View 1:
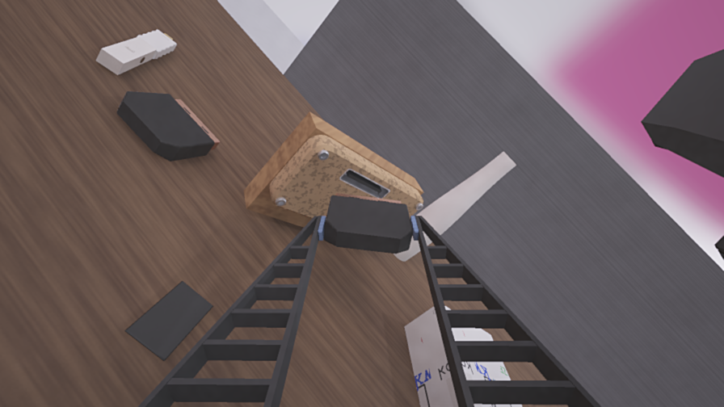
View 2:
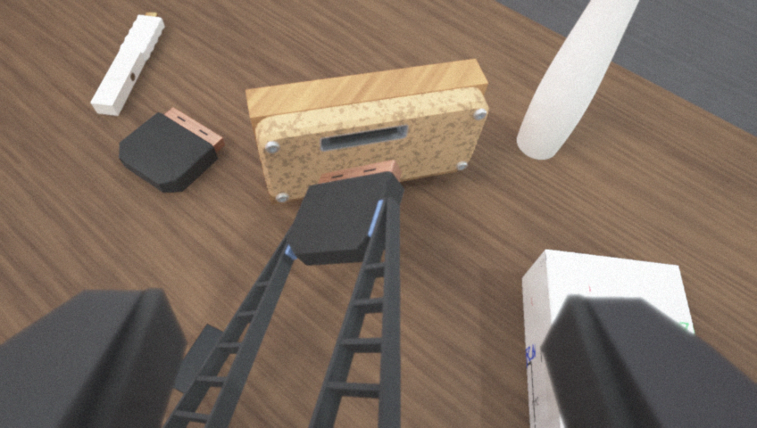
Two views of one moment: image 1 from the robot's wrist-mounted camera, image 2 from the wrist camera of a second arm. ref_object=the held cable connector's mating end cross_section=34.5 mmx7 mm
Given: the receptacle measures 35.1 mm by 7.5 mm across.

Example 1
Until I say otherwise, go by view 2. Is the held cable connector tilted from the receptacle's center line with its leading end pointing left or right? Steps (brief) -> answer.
Leading end at (360, 172)
30 mm back along its center line: (337, 237)
If it were straight, that would be at (380, 240)
The difference has a component of 40.1 px left
At about 2.84 px/mm, that's 40.1 / 2.84 = 14.1 mm
Its tail end leans asin(14.1 / 30) = 28° that way, so its leading end points right
=> right
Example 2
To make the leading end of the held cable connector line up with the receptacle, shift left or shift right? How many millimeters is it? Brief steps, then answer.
Leading end at (360, 172), receptacle at (364, 138)
Gap along the axis ≈ 15.5 mm
Pushed straight in, it lands at (351, 141)
Its miss has a component of 13.8 px left
Scale that way ≈ 2.5 px/mm
Offset = 13.8 / 2.5 = 5.5 mm
=> 5.5 mm right
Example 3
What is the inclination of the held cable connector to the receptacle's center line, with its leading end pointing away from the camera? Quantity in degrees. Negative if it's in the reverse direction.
10
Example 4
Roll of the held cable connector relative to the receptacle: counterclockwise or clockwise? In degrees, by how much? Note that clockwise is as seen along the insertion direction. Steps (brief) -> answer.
Across its leading end, its midline runs from (325, 179) to (398, 165)
Matched to the receptacle, that would run from (317, 162) to (404, 183)
So it's rolled about 34° counterclockwise
=> 34° counterclockwise
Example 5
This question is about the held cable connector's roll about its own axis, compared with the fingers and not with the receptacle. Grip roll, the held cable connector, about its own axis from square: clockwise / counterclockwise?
clockwise
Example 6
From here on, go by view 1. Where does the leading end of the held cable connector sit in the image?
(367, 202)
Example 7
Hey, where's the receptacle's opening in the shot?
(366, 185)
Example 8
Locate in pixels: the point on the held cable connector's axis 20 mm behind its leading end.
(367, 221)
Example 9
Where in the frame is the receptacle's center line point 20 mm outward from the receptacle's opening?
(378, 210)
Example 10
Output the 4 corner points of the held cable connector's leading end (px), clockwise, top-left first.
(335, 192), (401, 200), (399, 212), (334, 204)
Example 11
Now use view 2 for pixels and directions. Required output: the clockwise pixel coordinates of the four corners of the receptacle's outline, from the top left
(320, 138), (407, 125), (405, 137), (321, 150)
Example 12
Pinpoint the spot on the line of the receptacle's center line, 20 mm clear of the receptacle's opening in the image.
(377, 178)
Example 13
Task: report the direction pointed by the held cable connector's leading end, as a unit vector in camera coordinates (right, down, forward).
[0.25, -0.80, 0.55]
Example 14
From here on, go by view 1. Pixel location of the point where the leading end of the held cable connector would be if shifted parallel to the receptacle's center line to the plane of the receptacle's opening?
(358, 182)
